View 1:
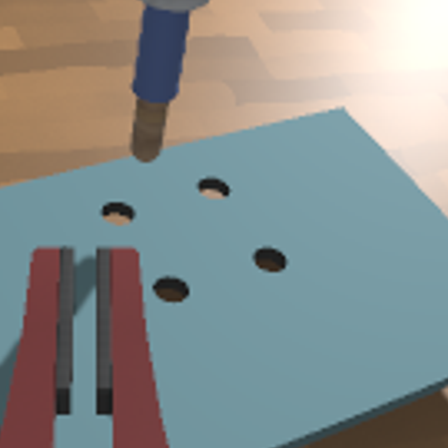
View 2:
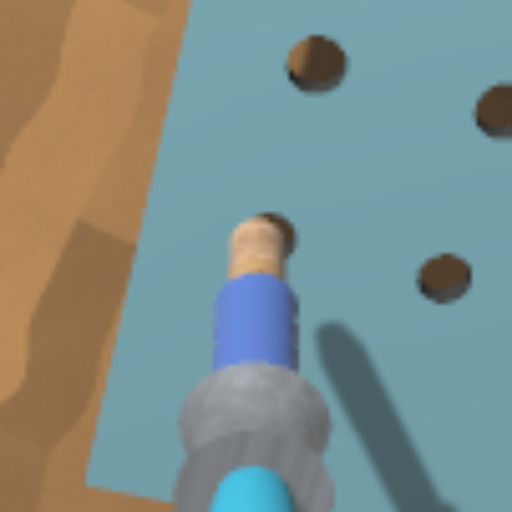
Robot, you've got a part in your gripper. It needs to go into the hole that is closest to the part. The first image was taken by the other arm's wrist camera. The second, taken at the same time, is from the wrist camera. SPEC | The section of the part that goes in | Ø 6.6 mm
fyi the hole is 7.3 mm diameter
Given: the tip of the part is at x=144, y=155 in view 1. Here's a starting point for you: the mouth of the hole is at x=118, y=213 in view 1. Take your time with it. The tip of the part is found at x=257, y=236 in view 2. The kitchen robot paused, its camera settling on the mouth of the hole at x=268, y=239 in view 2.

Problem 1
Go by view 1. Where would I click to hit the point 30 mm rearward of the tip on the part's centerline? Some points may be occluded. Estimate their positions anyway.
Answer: x=163, y=36

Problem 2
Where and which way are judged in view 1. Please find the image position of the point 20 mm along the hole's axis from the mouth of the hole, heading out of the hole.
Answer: x=128, y=139

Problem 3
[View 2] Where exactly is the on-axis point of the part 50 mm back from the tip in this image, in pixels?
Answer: x=254, y=481

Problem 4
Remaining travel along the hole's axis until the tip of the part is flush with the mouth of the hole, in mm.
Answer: 11.9 mm

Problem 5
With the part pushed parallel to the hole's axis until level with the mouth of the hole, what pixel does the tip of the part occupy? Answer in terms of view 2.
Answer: x=258, y=190

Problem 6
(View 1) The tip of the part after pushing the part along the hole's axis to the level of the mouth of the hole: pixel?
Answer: x=137, y=198

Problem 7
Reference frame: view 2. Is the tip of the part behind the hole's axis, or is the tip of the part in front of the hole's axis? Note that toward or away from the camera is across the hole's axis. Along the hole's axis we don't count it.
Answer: in front

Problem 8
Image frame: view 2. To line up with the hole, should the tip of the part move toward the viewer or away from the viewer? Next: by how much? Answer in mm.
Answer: away, 6.7 mm
